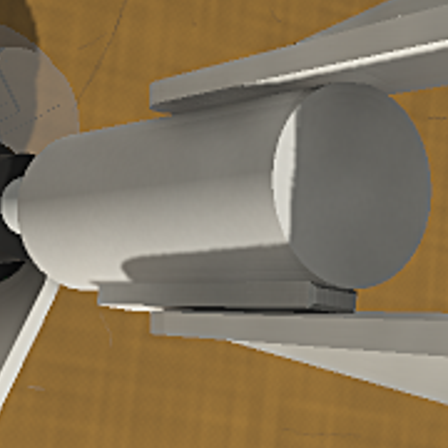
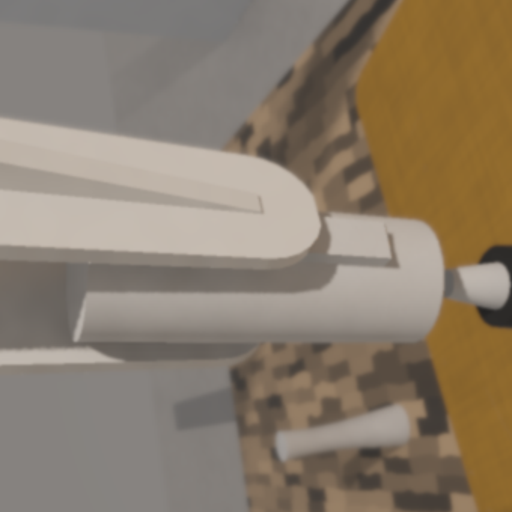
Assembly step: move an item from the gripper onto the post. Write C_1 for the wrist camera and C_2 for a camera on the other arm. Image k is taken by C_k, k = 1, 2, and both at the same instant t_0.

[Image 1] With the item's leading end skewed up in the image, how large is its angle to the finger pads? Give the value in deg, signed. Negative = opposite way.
0
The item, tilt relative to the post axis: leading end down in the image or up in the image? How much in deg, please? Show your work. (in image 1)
Leading end at [84, 211]
30 mm back along its center line: [230, 197]
If it were straight, that would be at [231, 198]
The difference has a component of 1.1 px up in the image
At about 9.5 px/mm, that's 1.1 / 9.5 = 0.1 mm
Its back end leans asin(0.1 / 30) = 0° that way
Answer: 0°
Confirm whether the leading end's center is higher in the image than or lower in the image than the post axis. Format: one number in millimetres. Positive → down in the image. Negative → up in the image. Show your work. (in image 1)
Leading end at [84, 211], post at [63, 202]
Gap along the axis ≈ 7.4 mm
Pushed straight on, it lands at [55, 214]
Its miss has a component of 11.5 px down in the image
Scale that way ≈ 7.74 px/mm
Offset = 11.5 / 7.74 = 1.5 mm
Answer: 1.5
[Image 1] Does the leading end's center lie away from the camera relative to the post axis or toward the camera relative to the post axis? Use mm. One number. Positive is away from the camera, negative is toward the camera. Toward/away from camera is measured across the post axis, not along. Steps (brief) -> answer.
Image 1: leading end at [84, 211], post at [63, 202]
Image 2: leading end at [413, 281], post at [446, 283]
Let g be the gap along the axis, d the offset away from image 1's camera, and s the offset downward in image 1
s ≈ 1.5 mm
In image 1 it looks 2.5 mm out along the axis: 0.5 g + 0.86 d - 0.01 s = 2.5
In image 2 it looks 5.2 mm out along the axis: 0.85 g + 0.36 d - 0.38 s = 5.2
Solving: g = 7.4 mm, d = -1.4 mm
Answer: -1.4
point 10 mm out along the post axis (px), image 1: [104, 197]
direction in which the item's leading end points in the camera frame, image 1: [-0.49, 0.03, 0.87]
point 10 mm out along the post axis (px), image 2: [393, 280]
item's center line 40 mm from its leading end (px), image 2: [150, 269]
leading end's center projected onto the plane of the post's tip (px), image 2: [453, 283]
